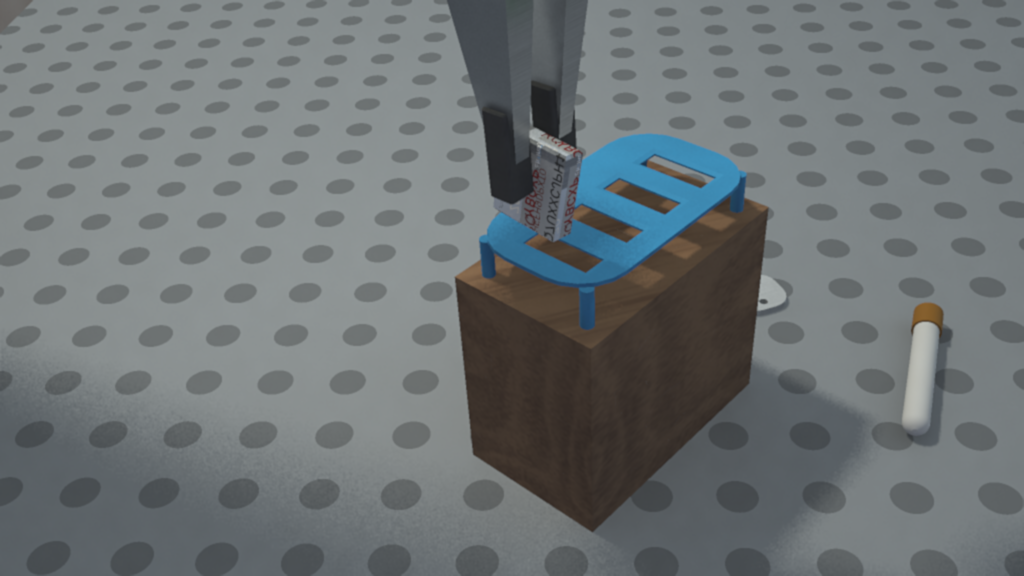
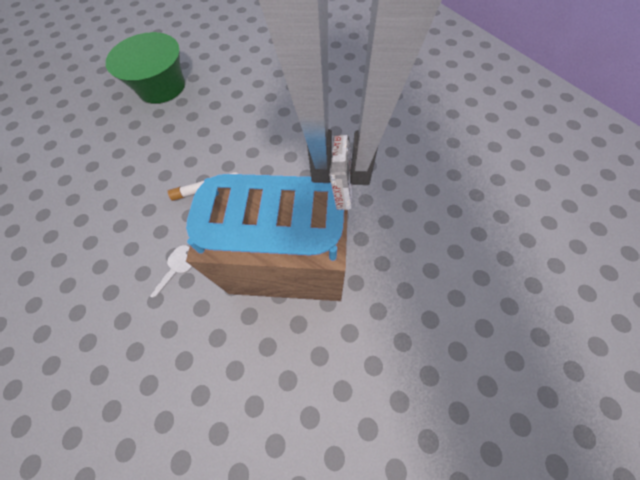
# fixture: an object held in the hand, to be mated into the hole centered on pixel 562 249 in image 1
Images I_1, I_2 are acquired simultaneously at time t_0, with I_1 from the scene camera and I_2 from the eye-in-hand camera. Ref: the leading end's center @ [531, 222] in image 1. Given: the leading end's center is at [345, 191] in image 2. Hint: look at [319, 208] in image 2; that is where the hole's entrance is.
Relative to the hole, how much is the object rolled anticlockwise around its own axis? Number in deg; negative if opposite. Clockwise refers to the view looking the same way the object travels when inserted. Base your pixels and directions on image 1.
-0.8
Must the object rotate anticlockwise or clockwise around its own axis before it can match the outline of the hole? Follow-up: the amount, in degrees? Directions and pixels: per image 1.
Anticlockwise, 0.8°
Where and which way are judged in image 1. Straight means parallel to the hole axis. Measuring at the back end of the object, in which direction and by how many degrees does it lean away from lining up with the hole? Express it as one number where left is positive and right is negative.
-8.9°
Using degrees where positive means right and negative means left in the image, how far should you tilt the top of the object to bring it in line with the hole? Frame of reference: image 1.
-8.9°
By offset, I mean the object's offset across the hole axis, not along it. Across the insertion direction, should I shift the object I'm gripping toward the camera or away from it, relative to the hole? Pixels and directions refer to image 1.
I should shift it away from the camera.
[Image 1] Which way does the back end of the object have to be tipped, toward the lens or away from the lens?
Toward the lens
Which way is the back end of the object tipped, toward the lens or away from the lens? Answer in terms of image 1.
Away from the lens
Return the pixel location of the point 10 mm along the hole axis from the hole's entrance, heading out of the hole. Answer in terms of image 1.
[562, 224]
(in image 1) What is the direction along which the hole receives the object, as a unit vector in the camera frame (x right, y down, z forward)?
[0.05, 0.79, 0.61]
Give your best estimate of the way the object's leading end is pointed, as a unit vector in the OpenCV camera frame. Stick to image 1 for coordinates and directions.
[-0.10, 0.82, 0.56]
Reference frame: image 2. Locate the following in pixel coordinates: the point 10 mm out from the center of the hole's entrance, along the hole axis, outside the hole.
[318, 199]
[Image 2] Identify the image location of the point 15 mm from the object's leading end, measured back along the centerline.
[342, 173]
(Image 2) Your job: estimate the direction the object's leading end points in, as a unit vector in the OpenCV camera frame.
[0.17, 0.49, 0.86]
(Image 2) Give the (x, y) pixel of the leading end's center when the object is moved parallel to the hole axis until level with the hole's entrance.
[344, 208]
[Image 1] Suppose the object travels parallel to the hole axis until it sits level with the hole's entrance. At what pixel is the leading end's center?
[533, 271]
